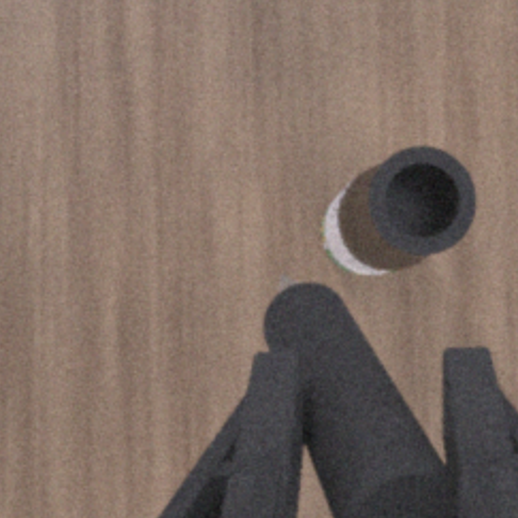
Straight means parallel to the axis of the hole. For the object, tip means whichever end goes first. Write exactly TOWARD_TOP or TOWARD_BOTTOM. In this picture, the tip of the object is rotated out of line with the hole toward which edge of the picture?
TOWARD_TOP
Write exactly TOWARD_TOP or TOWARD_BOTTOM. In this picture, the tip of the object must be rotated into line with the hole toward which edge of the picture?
TOWARD_BOTTOM
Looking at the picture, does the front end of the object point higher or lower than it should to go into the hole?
higher
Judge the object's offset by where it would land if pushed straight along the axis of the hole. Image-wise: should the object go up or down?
Up
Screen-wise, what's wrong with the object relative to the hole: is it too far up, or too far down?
It's too far down on the screen.
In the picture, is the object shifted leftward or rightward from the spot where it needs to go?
It's shifted leftward.
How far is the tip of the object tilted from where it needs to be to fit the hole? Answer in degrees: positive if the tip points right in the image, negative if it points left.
-7°
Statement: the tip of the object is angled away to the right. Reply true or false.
false
